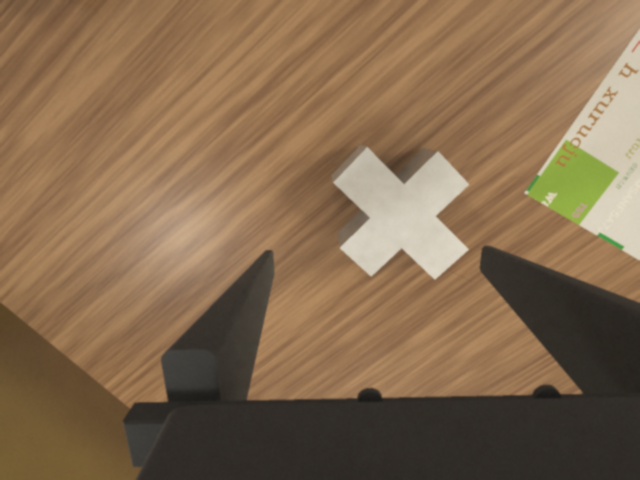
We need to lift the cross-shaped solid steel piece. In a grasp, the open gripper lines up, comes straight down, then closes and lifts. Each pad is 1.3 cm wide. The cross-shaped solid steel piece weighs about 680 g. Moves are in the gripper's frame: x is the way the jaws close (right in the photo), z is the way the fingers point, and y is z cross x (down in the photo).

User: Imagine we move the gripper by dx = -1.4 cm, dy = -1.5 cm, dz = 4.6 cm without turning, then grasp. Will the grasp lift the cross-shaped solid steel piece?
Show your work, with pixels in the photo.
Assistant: Open fingertips: (256, 209) and (424, 206)
Their height above the table: 1.5 cm
Way in: a finger hits the cross-shaped solid steel piece at (431, 220).
Answer: No
